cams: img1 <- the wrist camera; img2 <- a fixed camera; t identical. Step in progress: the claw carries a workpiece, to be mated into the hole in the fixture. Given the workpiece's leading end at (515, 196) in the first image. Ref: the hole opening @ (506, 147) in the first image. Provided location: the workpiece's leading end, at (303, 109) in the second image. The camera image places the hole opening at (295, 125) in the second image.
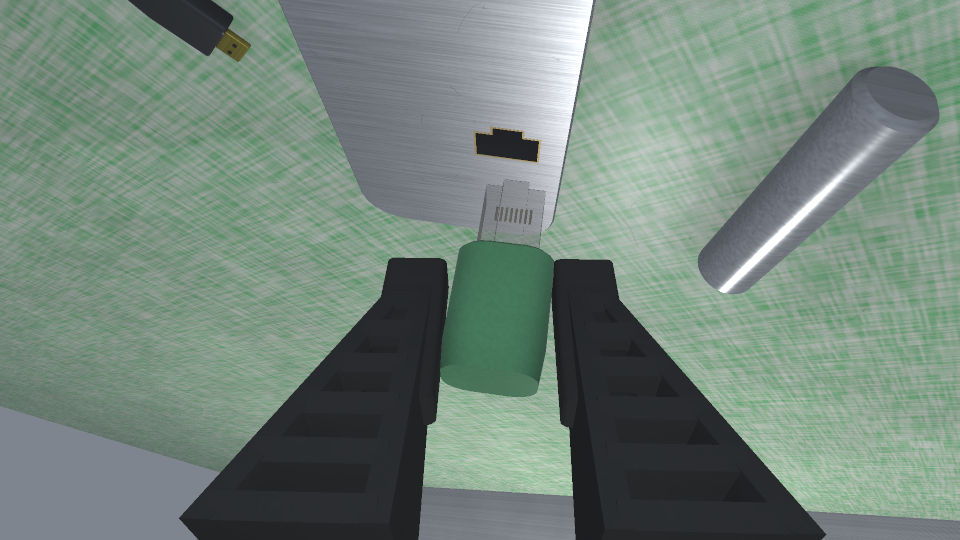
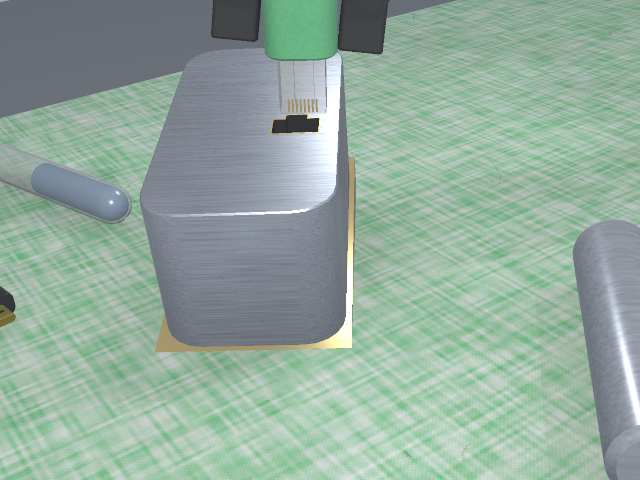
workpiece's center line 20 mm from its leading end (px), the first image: (502, 284)
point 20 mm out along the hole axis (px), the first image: (489, 238)
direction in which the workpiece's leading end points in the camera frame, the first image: [0.15, -0.87, 0.48]
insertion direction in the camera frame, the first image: [0.18, -0.92, 0.36]
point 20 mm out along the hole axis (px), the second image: (289, 56)
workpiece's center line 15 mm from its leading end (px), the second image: (301, 51)
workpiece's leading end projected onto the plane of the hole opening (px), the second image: (306, 135)
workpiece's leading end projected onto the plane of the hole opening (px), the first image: (521, 164)
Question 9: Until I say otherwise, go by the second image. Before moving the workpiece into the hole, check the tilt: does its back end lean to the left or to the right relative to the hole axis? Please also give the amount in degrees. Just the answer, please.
3° right
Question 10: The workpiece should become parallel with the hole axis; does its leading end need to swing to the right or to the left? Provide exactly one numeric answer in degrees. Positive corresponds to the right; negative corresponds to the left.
3
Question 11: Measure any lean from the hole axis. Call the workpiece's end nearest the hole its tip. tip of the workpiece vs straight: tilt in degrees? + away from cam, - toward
-7°
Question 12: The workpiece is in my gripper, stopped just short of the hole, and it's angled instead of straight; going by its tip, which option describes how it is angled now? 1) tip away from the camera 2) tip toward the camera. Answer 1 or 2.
2
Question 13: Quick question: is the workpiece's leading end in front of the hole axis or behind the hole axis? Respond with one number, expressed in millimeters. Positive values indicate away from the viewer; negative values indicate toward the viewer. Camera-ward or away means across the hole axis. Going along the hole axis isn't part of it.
-6
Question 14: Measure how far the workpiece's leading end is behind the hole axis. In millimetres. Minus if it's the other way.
-6
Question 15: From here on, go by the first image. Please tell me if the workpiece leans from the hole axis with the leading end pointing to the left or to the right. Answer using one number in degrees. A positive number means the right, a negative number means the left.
-1
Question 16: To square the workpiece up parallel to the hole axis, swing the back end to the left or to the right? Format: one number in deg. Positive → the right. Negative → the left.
-1
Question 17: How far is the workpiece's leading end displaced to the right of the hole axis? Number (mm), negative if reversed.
3
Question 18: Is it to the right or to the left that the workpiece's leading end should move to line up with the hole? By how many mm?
3 mm left
